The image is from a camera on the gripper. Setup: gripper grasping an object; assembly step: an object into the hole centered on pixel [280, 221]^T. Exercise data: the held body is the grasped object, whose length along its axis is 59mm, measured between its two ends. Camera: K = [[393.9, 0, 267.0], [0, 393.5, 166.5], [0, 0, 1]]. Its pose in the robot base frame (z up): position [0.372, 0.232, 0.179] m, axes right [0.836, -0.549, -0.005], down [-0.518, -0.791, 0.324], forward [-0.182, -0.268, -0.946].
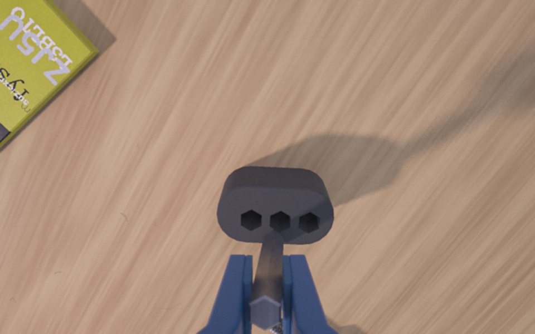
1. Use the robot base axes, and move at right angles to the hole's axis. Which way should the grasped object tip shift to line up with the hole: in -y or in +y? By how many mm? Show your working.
Move right ≈ 2.7 mm, along [0.86, -0.51, 0.00]
Move away from the camera ≈ -7.0 mm, along [-0.51, -0.86, 0.00]
y: 2.7 × -0.51 + -7.0 × -0.86 = 4.6 mm
=> +y, 4.6 mm

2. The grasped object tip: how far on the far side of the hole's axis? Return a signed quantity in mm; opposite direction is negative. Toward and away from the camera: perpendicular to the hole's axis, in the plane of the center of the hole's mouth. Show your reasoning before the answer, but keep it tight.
Tip at (273, 241), hole at (280, 221)
Gap along the axis ≈ 2.4 mm
Pushed straight in, it lands at (273, 238)
Its miss has a component of 16.4 px away from the camera
Scale that way ≈ 2.36 px/mm
Offset = 16.4 / 2.36 = 6.9 mm
=> 6.9

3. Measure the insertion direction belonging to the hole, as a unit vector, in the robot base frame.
[0.00, 0.00, -1.00]

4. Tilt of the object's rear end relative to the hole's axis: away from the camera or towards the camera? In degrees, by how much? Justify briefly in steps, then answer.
If it were straight, the object would be seen about 30° from end-on
It's seen about 16° from end-on
Its rear end leans 30 - 16 = 14° towards the camera, so its tip points away from the camera
=> towards, 14°

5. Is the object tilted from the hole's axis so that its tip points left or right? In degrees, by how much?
right, 2°

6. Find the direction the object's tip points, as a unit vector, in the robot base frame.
[-0.09, -0.22, -0.97]

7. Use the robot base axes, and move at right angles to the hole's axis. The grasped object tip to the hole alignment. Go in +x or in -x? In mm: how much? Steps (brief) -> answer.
Move right ≈ 2.7 mm, along [0.86, -0.51, 0.00]
Move away from the camera ≈ -7.0 mm, along [-0.51, -0.86, 0.00]
x: 2.7 × 0.86 + -7.0 × -0.51 = 5.9 mm
=> +x, 5.9 mm

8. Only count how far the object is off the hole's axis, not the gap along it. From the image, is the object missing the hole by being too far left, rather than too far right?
Yes
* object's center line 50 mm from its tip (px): (266, 297)
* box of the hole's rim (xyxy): [269, 211, 291, 231]
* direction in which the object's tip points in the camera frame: [0.05, -0.09, 0.99]
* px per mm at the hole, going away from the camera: 2.4
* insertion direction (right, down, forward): [0.00, -0.32, 0.95]
